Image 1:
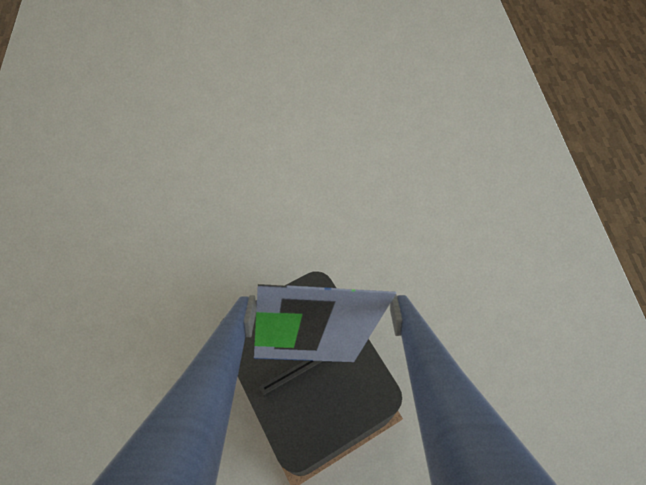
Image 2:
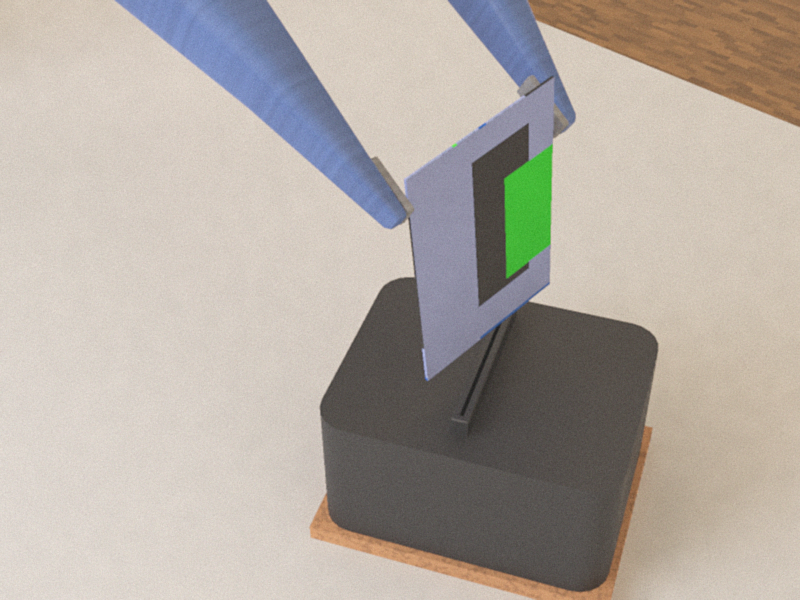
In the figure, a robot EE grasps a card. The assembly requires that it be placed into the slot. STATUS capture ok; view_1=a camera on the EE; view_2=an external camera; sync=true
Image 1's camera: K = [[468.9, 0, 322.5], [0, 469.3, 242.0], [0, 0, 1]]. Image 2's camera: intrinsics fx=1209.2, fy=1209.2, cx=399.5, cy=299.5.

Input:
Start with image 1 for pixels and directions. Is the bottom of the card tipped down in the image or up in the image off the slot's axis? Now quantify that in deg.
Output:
4 degrees down
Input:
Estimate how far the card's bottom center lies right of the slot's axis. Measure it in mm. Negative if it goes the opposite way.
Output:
-1.4
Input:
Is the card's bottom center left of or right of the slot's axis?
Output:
left
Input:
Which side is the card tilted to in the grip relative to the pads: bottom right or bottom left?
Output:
left
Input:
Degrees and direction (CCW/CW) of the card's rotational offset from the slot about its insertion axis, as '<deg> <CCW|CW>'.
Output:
29 CW
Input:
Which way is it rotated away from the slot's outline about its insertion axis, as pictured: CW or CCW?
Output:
CW
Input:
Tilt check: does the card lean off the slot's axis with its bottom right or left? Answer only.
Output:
left
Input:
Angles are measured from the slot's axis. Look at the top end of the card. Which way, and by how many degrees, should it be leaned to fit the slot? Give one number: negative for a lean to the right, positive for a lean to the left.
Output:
+9°
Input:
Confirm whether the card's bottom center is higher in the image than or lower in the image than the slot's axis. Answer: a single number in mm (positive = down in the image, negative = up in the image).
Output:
0.3
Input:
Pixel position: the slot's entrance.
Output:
(307, 363)
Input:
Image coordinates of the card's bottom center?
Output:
(304, 359)
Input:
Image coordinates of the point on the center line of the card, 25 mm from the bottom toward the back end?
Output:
(310, 343)
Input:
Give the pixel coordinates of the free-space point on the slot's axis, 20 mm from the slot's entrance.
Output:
(306, 354)
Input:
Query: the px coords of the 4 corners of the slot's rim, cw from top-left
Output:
(265, 386), (347, 339), (348, 341), (266, 388)
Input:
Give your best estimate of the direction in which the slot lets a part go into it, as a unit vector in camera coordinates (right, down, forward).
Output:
[0.01, 0.48, 0.88]
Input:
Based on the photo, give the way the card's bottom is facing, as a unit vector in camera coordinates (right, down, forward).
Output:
[-0.14, 0.53, 0.84]
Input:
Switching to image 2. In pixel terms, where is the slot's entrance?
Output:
(485, 356)
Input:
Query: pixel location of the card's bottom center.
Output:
(489, 330)
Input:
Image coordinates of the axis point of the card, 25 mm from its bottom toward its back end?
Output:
(487, 278)
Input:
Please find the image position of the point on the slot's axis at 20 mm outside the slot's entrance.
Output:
(488, 309)
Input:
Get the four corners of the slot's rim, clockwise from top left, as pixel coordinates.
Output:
(505, 303), (509, 304), (464, 414), (460, 413)
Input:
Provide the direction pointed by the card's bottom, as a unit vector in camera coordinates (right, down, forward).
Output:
[0.08, 0.64, 0.76]
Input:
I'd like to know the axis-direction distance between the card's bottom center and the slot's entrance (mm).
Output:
10.0
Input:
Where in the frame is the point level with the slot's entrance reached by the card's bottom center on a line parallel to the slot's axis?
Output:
(488, 353)
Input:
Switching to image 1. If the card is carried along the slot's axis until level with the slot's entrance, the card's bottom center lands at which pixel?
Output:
(305, 364)
